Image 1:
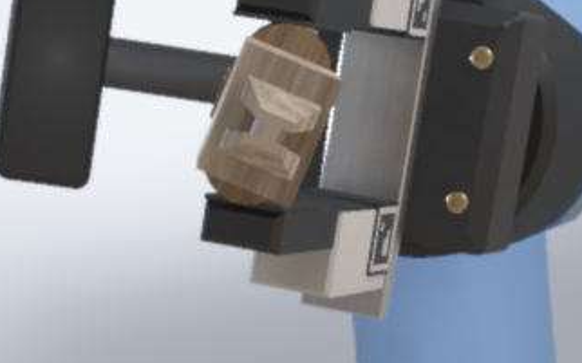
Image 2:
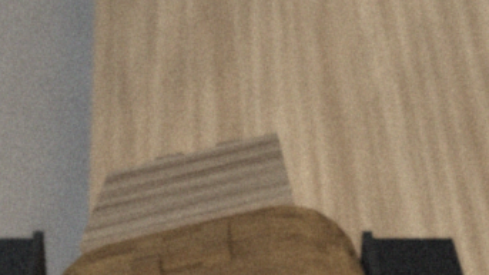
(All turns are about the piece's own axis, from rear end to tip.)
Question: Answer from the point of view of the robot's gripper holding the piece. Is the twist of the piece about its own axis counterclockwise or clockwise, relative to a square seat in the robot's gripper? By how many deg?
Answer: Counterclockwise, 14°
